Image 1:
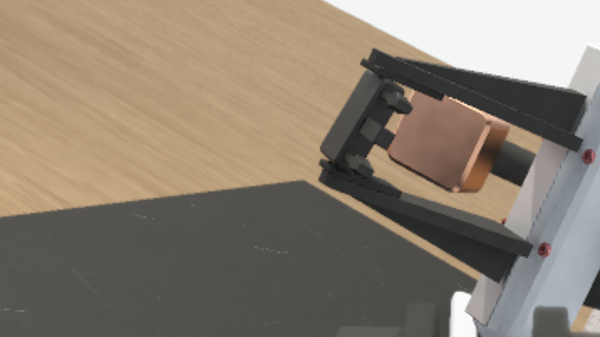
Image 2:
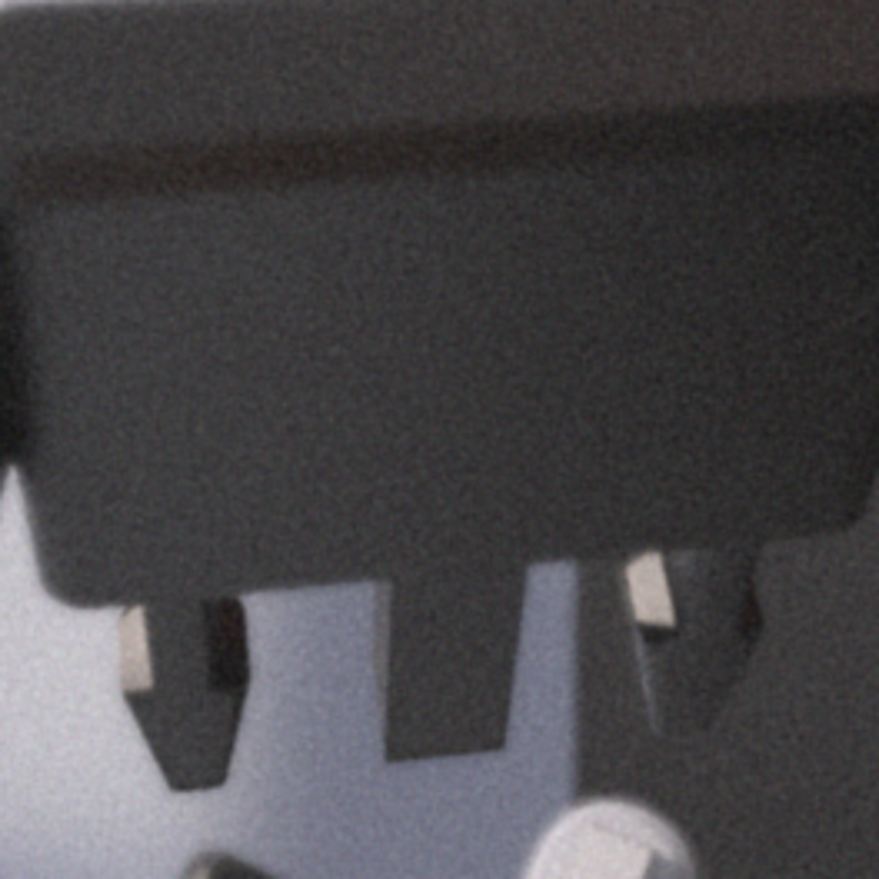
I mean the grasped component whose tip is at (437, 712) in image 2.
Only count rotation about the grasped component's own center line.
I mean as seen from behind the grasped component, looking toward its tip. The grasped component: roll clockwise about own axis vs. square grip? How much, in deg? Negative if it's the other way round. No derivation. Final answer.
-9
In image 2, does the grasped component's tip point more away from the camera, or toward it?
Away
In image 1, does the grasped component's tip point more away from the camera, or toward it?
Toward
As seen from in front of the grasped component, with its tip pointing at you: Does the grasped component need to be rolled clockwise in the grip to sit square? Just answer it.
No
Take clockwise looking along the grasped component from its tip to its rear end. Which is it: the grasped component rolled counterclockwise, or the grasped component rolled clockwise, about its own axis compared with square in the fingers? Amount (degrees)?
9 degrees clockwise
